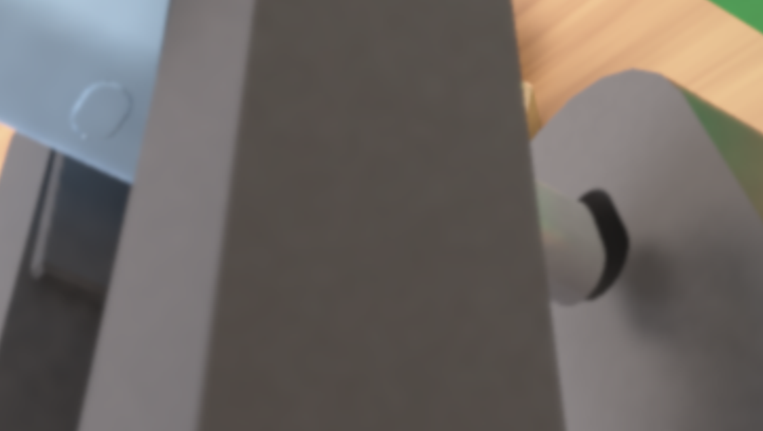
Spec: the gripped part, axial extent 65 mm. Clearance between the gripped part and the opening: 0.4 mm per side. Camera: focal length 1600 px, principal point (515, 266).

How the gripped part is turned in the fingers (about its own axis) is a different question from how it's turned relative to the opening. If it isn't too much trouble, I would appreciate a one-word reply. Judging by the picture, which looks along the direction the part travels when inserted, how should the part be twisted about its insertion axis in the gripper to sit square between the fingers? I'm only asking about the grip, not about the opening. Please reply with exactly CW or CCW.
CW
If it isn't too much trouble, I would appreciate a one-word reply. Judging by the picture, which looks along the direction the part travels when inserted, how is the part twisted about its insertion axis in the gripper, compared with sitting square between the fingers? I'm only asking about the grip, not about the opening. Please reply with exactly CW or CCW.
CCW
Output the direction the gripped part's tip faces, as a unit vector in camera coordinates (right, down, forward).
[0.78, 0.38, 0.49]
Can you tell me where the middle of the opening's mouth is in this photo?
(591, 243)
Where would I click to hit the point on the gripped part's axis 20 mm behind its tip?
(221, 77)
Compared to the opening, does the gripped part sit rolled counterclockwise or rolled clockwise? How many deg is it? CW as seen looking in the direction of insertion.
clockwise, 3°
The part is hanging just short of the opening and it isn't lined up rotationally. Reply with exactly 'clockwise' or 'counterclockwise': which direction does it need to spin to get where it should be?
counterclockwise
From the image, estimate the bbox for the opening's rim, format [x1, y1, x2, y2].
[556, 188, 629, 301]
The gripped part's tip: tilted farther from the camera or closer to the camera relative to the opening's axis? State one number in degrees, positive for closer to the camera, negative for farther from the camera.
+2
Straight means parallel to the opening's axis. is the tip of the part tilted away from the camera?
no
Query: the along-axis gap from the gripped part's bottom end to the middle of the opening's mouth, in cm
0.24 cm
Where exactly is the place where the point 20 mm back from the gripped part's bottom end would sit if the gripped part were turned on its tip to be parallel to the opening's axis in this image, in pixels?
(222, 87)
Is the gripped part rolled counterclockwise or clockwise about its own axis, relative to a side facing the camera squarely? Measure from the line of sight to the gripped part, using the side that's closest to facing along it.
clockwise
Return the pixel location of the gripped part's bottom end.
(574, 255)
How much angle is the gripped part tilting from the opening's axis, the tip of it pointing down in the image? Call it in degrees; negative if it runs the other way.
+1
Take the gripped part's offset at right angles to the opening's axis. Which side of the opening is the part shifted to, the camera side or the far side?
The camera side, 2.7 mm.
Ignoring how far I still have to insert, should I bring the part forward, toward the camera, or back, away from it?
I should bring it back.
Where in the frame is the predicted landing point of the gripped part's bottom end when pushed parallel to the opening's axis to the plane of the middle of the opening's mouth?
(610, 273)
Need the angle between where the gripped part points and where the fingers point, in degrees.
90°
